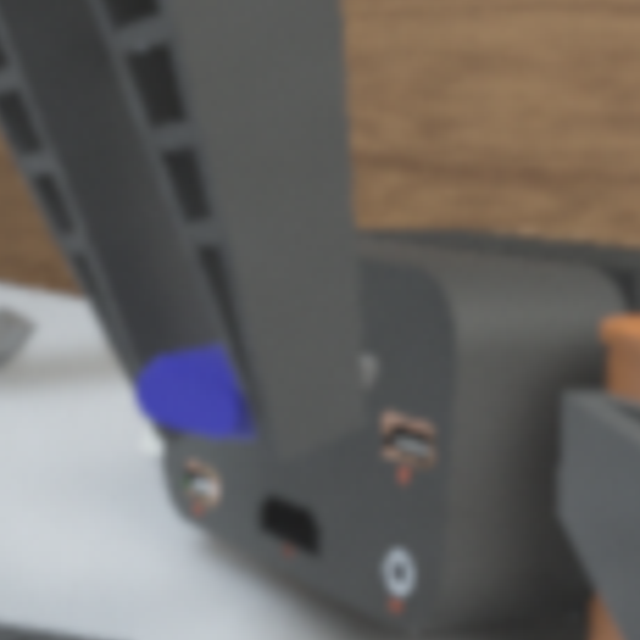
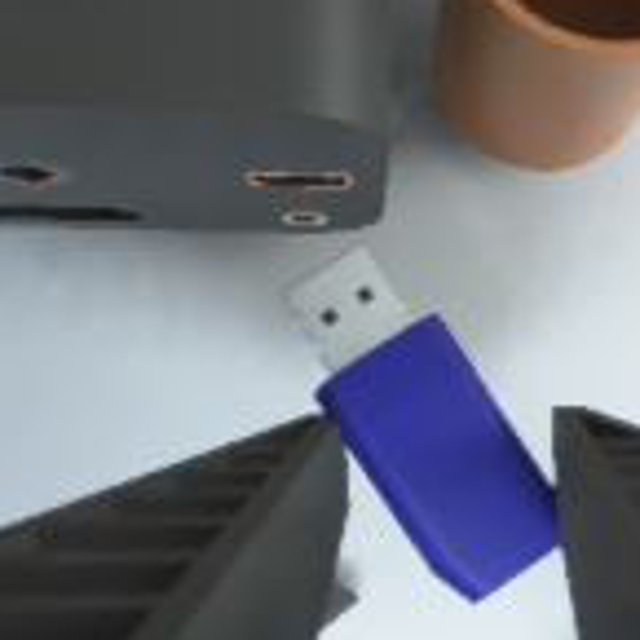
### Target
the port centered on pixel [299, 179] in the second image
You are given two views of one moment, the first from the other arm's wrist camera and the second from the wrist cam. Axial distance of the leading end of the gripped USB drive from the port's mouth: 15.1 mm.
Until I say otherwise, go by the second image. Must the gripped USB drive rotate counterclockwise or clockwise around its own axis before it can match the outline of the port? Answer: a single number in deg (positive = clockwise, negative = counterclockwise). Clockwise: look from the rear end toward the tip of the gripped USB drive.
-7
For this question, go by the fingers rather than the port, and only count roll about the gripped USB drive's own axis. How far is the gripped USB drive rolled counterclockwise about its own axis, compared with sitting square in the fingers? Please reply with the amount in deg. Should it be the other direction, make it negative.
-14
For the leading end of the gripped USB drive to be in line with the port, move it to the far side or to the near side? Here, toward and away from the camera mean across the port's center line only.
far side
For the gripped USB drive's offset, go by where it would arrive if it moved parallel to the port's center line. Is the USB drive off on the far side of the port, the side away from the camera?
No
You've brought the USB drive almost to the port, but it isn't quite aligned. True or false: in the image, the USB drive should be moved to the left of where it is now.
True
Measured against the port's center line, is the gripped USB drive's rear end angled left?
no
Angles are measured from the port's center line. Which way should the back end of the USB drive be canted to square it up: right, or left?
It should be canted left.
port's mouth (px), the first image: [407, 440]
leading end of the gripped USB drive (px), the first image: [338, 364]
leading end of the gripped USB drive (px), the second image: [320, 272]
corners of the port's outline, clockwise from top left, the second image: [250, 173], [346, 175], [346, 185], [253, 183]
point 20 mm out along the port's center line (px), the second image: [299, 327]
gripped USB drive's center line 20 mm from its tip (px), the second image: [409, 405]
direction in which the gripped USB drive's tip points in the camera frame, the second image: [-0.55, -0.83, -0.04]
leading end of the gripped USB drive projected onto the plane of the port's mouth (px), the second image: [320, 151]
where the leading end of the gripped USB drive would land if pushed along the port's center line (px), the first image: [423, 361]
